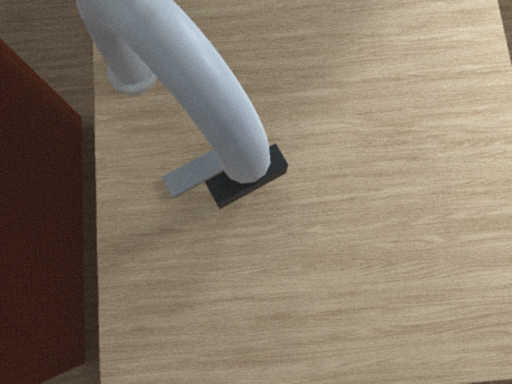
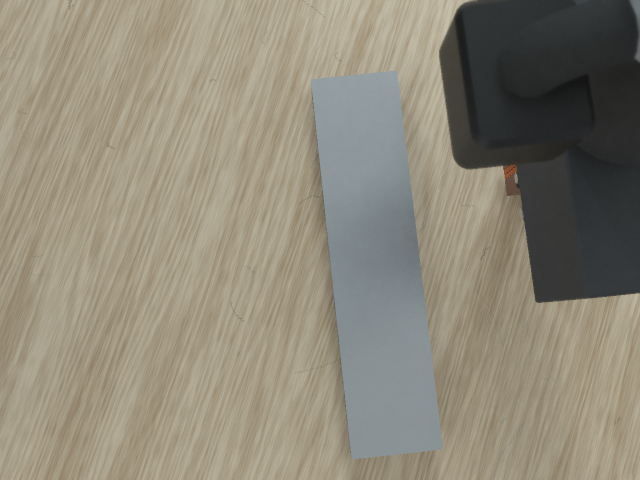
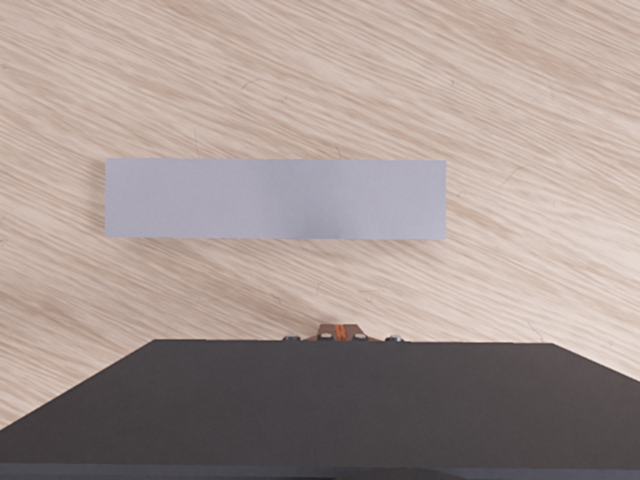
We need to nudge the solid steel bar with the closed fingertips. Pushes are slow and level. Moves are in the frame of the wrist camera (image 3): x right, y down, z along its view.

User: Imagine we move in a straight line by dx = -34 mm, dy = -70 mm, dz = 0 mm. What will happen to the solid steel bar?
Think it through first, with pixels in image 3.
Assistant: The push goes from (338, 334) to (273, 201).
In image 3, it goes mostly up.
The center of mass is at (277, 200).
The push's line passes through the center of mass.
Pushing up, through the center of mass, slides it with almost no turn.
Answer: It slides along with almost no turn.
